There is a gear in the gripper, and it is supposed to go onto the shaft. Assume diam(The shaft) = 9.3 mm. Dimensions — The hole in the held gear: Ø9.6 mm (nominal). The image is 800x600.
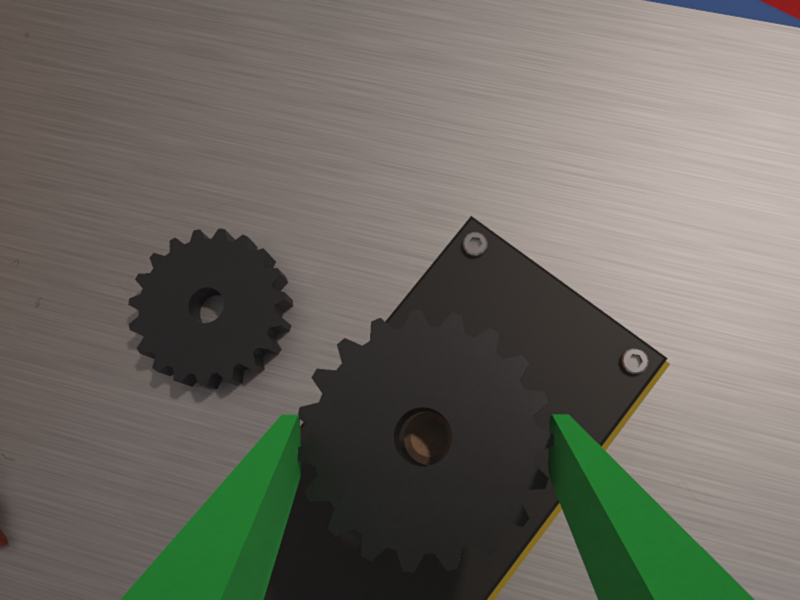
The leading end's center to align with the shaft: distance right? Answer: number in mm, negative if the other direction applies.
1
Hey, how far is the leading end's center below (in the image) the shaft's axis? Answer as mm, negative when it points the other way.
0
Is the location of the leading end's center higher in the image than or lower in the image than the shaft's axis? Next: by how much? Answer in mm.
0 mm
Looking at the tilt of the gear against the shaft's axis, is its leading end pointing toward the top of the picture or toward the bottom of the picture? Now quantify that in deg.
0°
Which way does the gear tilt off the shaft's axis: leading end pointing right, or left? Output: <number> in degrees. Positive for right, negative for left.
0
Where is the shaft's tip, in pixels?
(429, 437)
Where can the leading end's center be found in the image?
(426, 439)
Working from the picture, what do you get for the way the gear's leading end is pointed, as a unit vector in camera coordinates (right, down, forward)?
[0.09, 0.22, 0.97]
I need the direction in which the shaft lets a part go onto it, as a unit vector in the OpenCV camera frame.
[0.09, 0.22, 0.97]
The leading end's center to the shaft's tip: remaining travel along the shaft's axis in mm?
Unclear when looking along the axis: probably 0 to 4 mm. A look from the side would settle it.
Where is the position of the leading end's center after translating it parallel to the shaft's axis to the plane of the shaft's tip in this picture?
(426, 439)
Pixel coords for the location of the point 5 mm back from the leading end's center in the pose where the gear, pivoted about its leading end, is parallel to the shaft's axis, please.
(424, 437)
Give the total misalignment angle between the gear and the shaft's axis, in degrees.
0°
